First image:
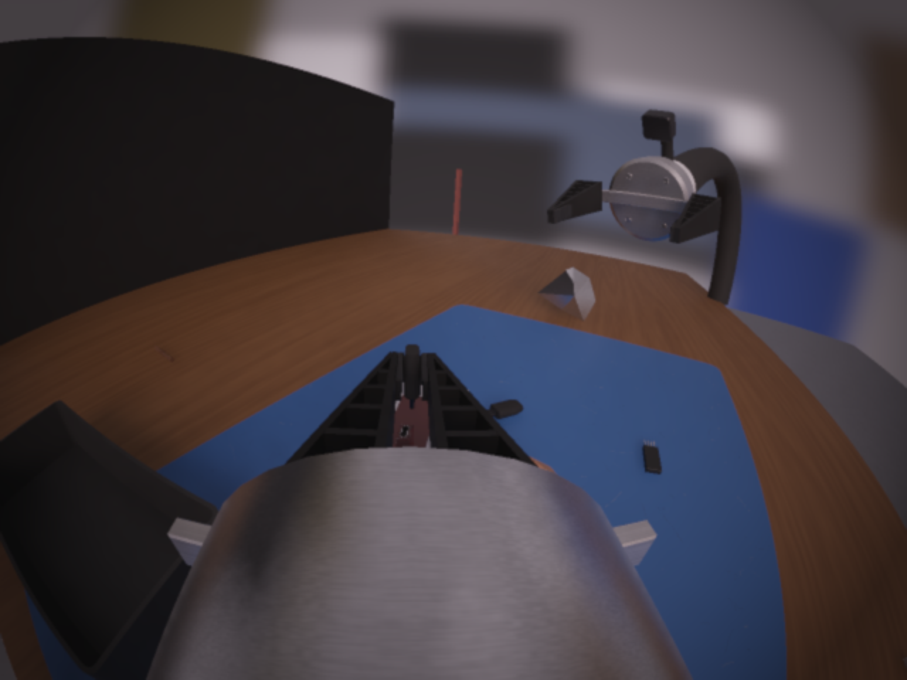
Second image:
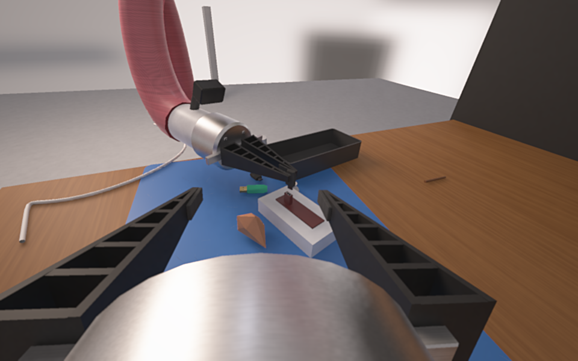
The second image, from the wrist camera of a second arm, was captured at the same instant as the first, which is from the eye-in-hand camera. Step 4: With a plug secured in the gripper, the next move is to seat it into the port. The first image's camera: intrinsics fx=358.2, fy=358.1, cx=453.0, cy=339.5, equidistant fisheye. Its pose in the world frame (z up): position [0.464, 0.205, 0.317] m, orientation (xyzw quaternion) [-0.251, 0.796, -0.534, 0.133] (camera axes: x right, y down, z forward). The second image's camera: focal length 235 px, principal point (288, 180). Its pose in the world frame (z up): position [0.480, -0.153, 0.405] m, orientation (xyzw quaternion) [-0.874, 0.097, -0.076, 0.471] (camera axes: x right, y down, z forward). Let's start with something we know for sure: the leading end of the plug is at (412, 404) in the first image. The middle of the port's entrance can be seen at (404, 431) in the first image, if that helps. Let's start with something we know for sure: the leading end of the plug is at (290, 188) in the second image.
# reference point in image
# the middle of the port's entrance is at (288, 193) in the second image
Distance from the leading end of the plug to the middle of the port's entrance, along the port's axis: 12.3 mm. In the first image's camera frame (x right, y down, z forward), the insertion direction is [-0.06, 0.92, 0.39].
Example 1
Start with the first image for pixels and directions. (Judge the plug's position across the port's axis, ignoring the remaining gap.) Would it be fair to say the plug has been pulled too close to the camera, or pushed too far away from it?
pushed
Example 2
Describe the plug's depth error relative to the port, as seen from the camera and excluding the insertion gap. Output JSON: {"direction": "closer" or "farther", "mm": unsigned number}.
{"direction": "farther", "mm": 4.7}
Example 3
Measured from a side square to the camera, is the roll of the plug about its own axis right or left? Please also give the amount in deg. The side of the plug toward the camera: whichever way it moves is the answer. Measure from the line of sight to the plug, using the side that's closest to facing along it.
Can't tell exactly from this view: probably between 10° left and 21° right. A closer look or another angle would help.
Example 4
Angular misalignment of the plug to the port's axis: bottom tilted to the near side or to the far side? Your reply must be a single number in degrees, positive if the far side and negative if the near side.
0
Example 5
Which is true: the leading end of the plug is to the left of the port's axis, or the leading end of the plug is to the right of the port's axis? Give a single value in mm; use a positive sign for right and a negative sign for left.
3.7
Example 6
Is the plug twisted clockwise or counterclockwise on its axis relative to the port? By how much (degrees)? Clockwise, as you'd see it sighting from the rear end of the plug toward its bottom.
Hard to tell from this view: somewhere between 10° clockwise and 22° counterclockwise. I'd look again from closer, or from another side.
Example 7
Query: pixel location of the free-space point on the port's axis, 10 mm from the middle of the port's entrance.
(404, 414)
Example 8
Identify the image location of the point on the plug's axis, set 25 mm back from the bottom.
(412, 356)
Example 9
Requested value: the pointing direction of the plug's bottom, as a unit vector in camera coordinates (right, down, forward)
[-0.06, 0.92, 0.39]
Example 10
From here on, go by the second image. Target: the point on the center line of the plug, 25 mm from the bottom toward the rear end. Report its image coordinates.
(291, 173)
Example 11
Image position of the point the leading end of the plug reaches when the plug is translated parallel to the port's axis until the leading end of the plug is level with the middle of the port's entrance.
(289, 196)
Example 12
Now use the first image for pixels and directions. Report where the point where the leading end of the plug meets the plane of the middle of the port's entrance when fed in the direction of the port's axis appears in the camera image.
(412, 425)
